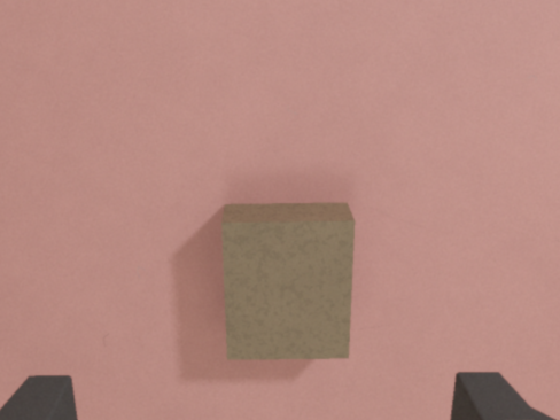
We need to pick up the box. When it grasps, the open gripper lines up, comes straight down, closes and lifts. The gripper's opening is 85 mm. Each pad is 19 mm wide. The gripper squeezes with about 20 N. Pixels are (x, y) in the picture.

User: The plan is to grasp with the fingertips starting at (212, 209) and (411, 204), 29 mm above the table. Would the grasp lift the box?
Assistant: No
